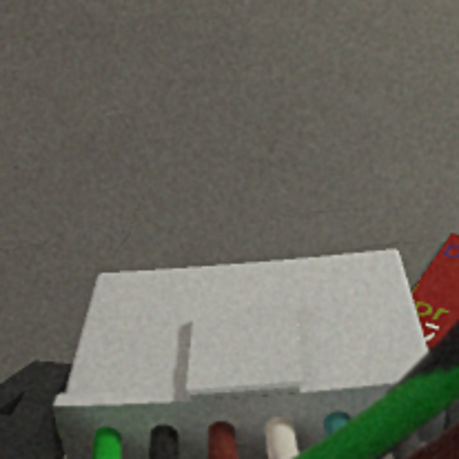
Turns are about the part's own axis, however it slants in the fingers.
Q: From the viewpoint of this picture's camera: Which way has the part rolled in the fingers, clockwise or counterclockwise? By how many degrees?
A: Counterclockwise, 6.6 degrees
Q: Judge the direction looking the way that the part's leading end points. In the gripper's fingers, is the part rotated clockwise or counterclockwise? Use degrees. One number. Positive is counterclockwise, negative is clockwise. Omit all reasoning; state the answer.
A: 6.6
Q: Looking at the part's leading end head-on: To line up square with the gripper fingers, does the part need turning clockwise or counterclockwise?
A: Counterclockwise
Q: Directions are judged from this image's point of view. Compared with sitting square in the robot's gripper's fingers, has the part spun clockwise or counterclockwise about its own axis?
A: Counterclockwise
